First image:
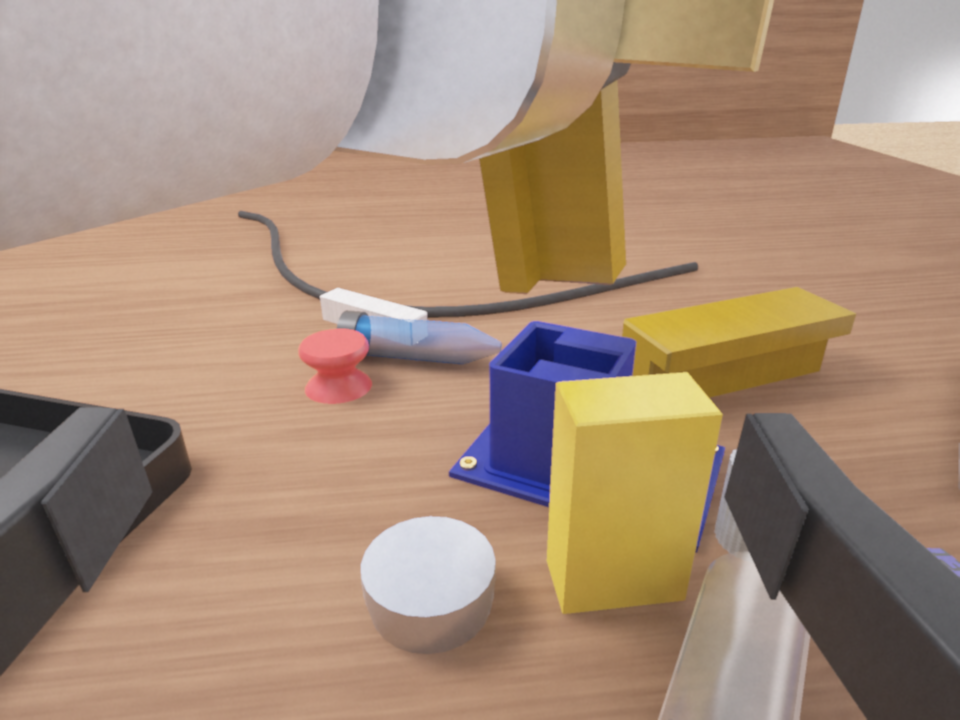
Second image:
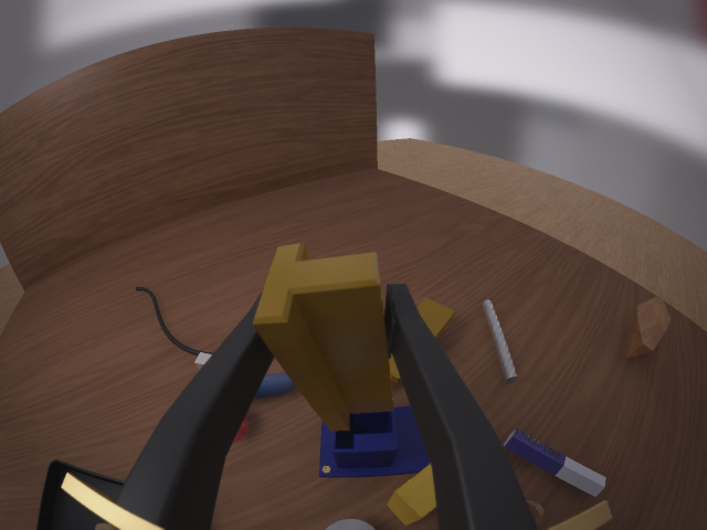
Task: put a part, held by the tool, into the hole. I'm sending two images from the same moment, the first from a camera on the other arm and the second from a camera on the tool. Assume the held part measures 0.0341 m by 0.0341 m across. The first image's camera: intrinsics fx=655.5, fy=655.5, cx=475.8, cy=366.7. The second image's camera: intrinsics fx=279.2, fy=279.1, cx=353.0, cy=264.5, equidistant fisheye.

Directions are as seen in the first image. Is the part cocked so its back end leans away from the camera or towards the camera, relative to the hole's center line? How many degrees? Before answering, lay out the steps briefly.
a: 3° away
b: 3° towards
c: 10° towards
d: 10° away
If it were straight, the part would be seen about 69° from end-on
It's seen about 66° from end-on
Its back end leans 69 - 66 = 3° towards the camera, so its leading end points away from the camera
Answer: b
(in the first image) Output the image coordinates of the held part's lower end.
(569, 274)
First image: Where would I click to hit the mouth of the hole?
(564, 352)
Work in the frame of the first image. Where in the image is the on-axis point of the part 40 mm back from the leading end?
(557, 151)
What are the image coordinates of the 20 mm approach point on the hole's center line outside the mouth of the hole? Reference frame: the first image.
(568, 299)
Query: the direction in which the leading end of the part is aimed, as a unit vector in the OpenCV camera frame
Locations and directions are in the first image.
[0.16, 0.84, 0.51]
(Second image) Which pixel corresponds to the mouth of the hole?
(363, 422)
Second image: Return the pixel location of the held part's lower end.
(362, 402)
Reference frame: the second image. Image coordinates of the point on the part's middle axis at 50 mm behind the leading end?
(347, 358)
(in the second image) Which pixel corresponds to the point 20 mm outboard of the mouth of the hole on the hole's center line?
(362, 409)
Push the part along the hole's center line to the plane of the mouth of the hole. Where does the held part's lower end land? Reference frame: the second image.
(363, 422)
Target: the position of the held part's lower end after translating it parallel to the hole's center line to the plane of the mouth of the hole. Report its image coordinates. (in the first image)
(564, 352)
